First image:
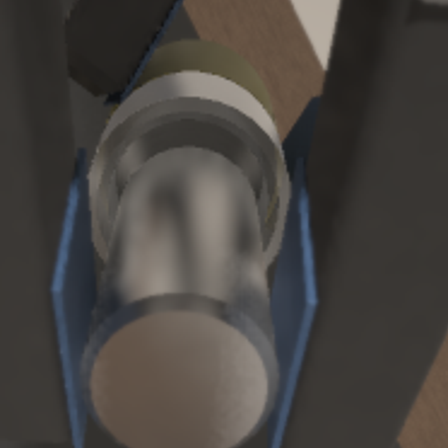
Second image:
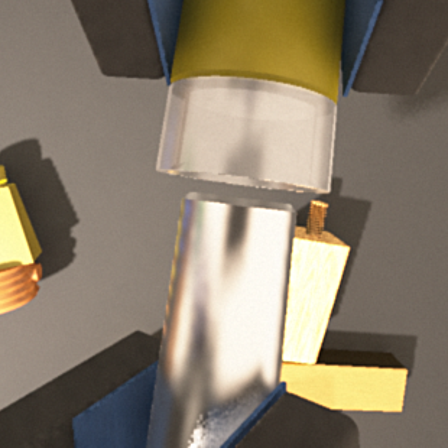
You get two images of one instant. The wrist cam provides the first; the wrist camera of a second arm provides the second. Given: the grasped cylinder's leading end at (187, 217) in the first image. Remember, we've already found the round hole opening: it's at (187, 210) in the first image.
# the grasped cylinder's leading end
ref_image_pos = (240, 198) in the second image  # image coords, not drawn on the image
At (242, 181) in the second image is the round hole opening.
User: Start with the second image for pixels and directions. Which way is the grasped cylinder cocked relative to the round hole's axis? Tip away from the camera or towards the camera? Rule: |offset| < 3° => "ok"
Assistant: ok
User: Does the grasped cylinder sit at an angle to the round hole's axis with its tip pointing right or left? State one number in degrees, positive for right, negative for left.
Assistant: 0
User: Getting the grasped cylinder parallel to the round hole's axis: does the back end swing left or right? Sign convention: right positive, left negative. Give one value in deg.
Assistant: 0
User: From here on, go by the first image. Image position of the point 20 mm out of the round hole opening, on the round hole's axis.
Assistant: (184, 269)
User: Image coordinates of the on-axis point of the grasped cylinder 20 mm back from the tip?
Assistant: (184, 279)
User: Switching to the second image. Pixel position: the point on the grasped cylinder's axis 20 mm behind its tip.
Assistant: (225, 320)
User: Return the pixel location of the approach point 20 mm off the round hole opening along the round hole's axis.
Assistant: (227, 302)
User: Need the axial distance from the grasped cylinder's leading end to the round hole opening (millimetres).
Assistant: 2.9
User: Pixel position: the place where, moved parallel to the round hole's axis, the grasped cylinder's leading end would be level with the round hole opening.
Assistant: (242, 181)
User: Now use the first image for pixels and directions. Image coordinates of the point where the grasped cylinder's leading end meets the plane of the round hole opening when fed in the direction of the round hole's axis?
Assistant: (188, 209)
